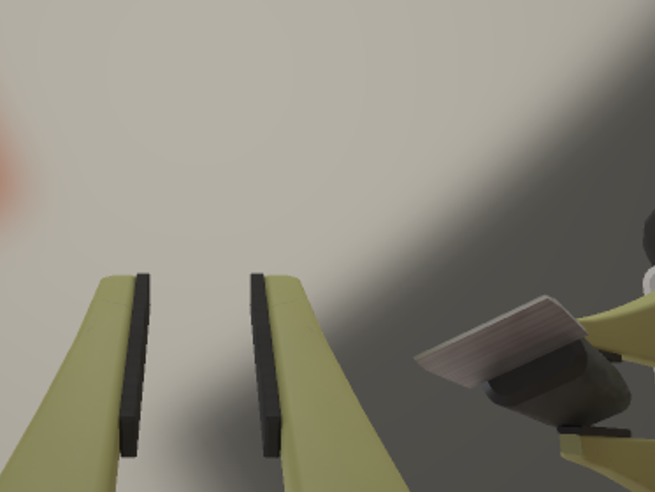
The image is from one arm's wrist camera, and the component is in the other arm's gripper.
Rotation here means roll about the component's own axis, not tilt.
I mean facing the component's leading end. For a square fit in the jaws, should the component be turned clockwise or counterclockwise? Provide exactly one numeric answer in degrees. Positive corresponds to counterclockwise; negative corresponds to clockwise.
-25
